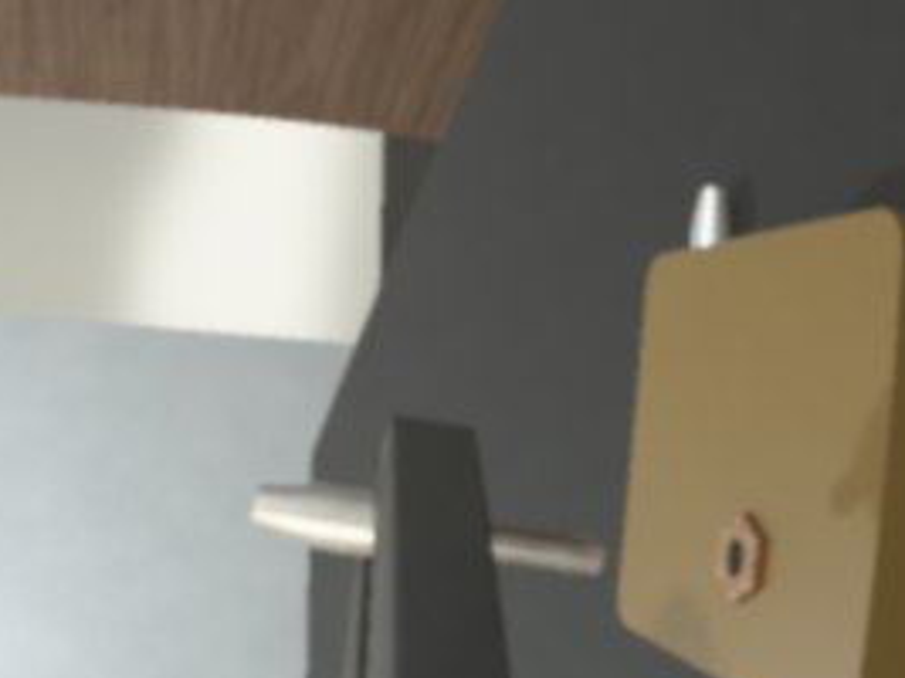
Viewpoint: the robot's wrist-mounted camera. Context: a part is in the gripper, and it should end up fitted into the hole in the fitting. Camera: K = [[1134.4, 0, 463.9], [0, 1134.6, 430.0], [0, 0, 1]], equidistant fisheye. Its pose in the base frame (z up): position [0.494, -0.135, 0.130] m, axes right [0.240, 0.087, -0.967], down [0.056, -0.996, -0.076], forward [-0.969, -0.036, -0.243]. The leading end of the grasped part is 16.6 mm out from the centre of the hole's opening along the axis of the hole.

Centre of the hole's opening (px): (735, 557)
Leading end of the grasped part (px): (603, 557)
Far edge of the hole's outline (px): (726, 557)
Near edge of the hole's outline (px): (744, 558)
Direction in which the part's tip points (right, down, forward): [0.99, 0.15, 0.07]
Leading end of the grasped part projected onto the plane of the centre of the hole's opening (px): (733, 562)
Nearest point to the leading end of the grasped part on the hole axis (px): (605, 552)
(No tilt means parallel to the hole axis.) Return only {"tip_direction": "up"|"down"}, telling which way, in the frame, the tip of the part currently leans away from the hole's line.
{"tip_direction": "down"}
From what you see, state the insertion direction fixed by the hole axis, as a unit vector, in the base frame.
[0.00, 0.00, -1.00]
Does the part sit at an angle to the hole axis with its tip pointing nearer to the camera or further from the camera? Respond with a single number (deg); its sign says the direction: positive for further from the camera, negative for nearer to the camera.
-10
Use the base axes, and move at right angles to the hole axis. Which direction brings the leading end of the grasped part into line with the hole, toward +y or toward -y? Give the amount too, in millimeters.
0.6 mm +y
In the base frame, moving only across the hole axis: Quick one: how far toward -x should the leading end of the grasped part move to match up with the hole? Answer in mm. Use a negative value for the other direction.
-0.3
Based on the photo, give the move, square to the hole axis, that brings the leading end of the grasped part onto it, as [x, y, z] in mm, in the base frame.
[0.3, 0.6, 0.0]
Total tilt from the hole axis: 11 deg
